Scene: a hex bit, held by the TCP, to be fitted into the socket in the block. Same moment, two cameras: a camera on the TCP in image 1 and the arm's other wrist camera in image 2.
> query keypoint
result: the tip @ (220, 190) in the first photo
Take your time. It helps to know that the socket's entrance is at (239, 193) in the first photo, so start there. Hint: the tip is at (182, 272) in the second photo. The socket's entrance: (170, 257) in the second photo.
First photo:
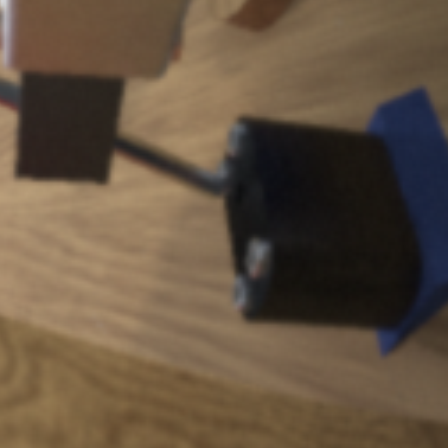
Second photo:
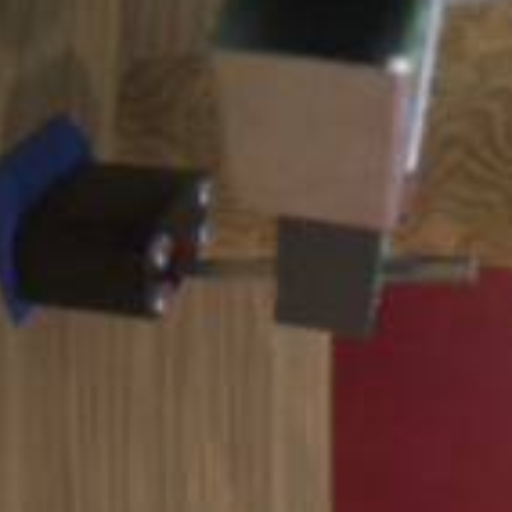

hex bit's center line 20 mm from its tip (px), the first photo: (113, 140)
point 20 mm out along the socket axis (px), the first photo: (120, 183)
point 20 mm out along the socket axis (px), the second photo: (282, 272)
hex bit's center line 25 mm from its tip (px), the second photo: (312, 268)
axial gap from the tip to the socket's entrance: 2.7 mm
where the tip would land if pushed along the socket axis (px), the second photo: (167, 270)
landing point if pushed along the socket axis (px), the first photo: (235, 191)
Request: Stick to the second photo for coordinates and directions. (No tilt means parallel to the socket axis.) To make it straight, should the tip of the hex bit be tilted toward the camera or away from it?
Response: The tip should be tilted 19.0° toward the camera.
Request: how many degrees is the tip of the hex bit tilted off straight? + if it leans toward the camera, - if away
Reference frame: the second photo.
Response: -19.0°
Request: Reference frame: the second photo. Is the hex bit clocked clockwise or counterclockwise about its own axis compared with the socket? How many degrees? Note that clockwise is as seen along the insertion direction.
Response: Can't tell exactly from this view: somewhere between 8.0° clockwise and 28.0° counterclockwise. I'd look again from closer, or from another side.
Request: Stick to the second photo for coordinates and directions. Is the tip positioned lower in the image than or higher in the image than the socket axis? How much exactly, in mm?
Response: 2.3 mm lower
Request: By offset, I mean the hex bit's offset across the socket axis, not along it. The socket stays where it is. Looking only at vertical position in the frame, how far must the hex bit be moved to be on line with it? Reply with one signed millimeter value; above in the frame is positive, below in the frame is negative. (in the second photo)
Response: +2.3 mm
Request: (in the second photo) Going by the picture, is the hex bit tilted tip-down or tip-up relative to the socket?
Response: tip-down
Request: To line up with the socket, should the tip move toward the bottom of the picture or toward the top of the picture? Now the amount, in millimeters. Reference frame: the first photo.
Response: 0.1 mm down
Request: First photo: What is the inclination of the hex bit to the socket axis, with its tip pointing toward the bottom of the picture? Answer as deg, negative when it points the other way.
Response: 20.3
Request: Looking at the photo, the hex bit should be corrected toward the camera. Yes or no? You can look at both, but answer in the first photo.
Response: Yes
